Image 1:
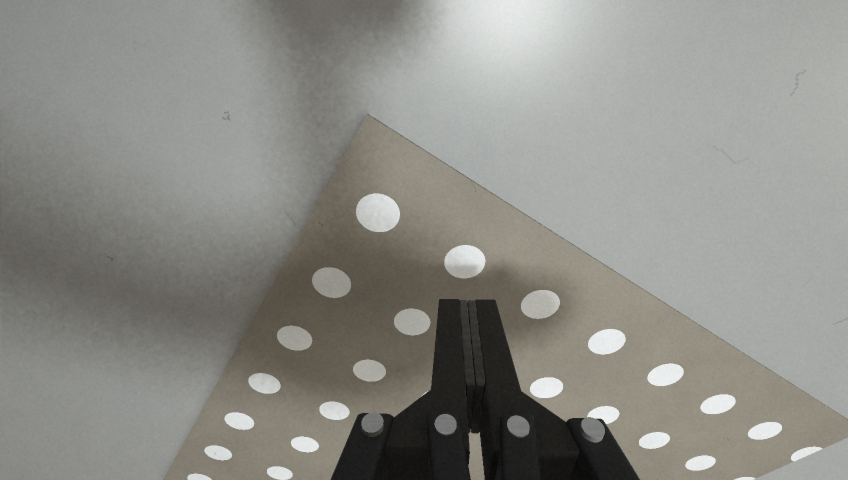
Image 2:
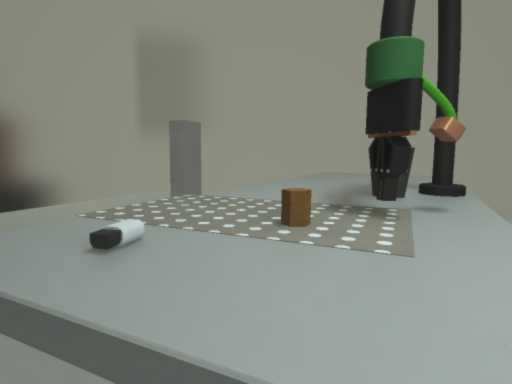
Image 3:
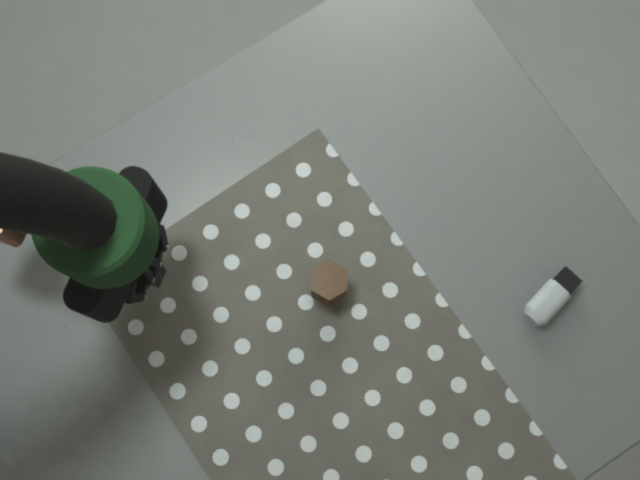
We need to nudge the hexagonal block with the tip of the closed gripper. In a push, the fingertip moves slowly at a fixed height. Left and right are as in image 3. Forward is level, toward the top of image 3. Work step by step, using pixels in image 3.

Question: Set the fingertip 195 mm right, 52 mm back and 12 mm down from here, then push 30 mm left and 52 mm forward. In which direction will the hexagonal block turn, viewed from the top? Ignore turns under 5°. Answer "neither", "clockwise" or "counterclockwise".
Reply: Center of mass: [328, 283]
Path: [373, 335] to [339, 277]
Looking along the push, its line passes 12 mm right of the center of mass.
Pushing on the right turns it counterclockwise.
Answer: counterclockwise
